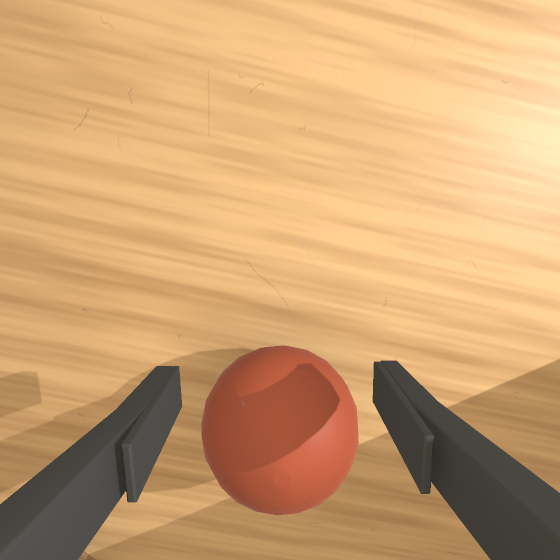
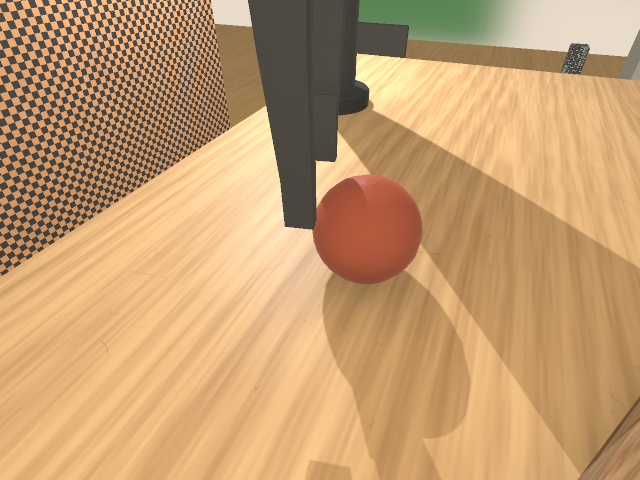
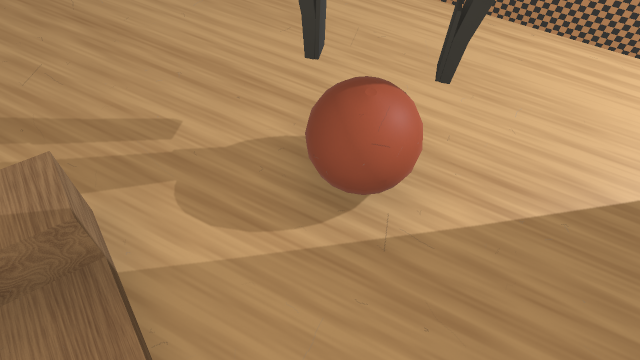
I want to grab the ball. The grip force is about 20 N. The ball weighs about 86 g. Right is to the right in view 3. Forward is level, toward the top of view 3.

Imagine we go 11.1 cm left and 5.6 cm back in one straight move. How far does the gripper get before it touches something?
About 2.2 cm
